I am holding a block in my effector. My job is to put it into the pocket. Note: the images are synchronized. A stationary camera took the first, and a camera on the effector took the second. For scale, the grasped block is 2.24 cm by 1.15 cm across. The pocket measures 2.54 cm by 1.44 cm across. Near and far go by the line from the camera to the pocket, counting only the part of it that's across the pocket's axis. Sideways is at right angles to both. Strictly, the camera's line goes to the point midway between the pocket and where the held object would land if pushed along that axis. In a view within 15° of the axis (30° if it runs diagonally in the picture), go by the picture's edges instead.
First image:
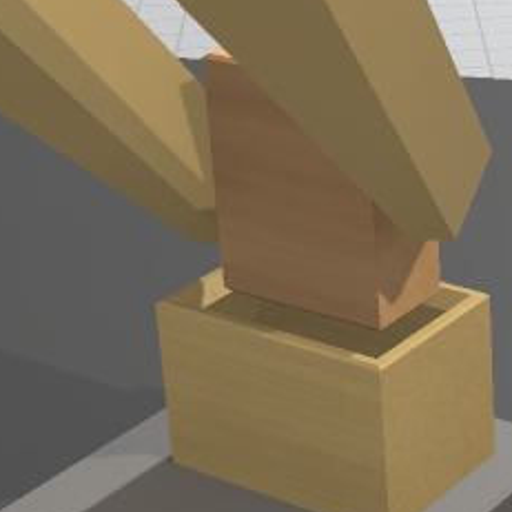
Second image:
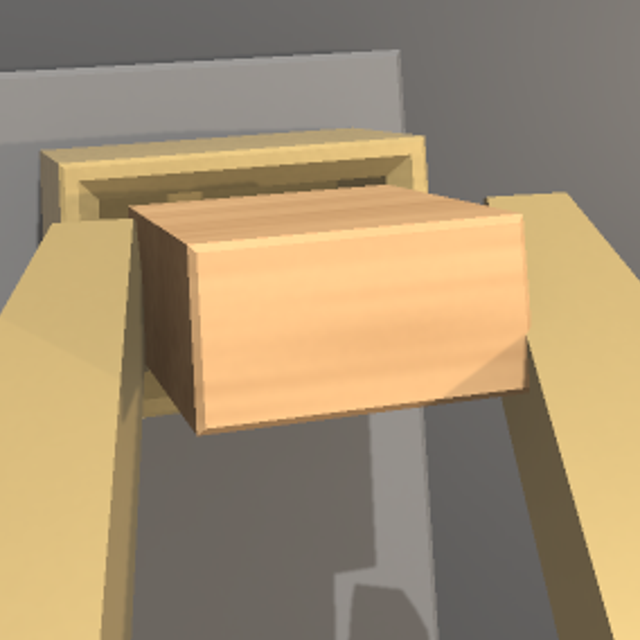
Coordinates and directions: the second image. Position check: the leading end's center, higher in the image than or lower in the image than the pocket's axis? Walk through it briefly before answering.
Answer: Leading end at (263, 263), pocket at (256, 275)
Gap along the axis ≈ 0.3 mm
Pushed straight in, it lands at (263, 263)
Its miss has a component of 14.2 px toward the top of the picture
Scale that way ≈ 12.17 px/mm
Offset = 14.2 / 12.17 = 1.2 mm
So: higher

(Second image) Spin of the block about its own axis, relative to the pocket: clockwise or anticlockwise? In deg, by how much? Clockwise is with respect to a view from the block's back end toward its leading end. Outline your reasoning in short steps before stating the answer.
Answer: Across its leading end, its midline runs from (260, 200) to (267, 327)
Matched to the pocket, that would run from (260, 200) to (267, 327)
So it's rolled about 0°
So: 0 deg
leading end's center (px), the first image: (332, 292)
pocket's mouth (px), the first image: (322, 297)
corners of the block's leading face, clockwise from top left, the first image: (230, 290), (288, 257), (434, 295), (379, 331)
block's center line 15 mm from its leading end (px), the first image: (323, 171)
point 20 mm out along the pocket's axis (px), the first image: (310, 134)
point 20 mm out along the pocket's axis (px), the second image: (323, 317)
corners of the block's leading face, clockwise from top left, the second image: (133, 211), (380, 190), (389, 313), (139, 341)
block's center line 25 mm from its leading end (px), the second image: (351, 312)
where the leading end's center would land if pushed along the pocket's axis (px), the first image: (332, 295)
